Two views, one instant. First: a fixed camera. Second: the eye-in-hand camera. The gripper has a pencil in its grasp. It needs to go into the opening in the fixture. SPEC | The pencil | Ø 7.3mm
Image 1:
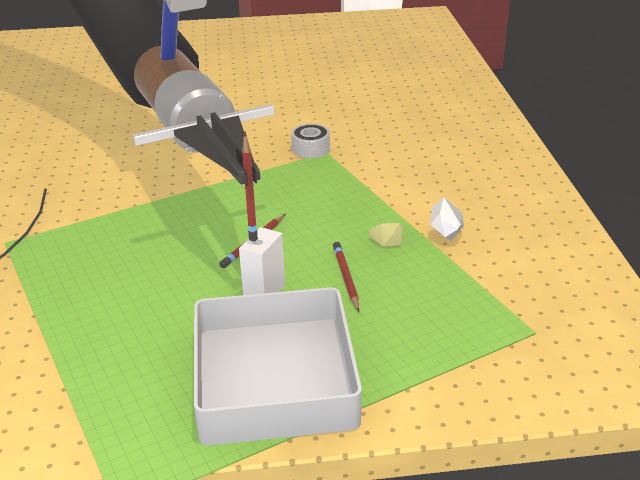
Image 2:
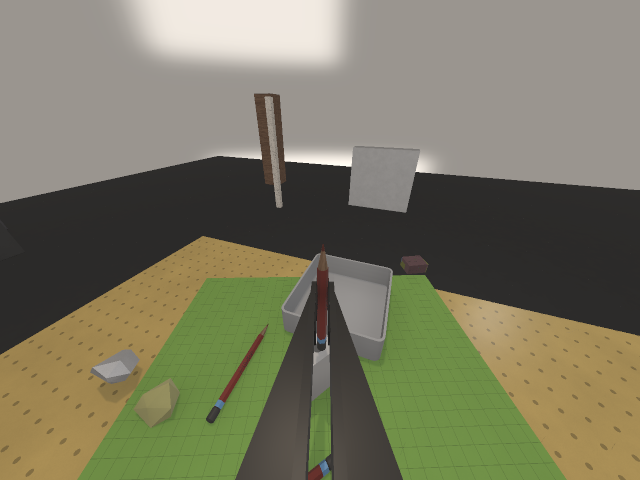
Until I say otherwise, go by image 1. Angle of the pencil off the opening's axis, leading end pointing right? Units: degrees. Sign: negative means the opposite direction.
0

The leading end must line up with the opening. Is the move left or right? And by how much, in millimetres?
right, 3.6 mm

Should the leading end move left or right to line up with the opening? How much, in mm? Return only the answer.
right, 3.6 mm
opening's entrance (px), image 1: [258, 242]
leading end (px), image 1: [253, 239]
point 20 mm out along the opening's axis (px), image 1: [256, 221]
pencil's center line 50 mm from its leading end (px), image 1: [249, 186]
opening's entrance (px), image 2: [317, 347]
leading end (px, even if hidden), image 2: [321, 347]
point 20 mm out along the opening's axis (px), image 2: [317, 332]
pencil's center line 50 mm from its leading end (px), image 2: [322, 304]
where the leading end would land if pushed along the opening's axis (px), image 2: [321, 349]
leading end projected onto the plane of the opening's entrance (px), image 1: [253, 242]

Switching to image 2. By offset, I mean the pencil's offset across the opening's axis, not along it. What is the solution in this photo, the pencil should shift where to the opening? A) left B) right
A

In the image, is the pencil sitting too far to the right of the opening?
Yes
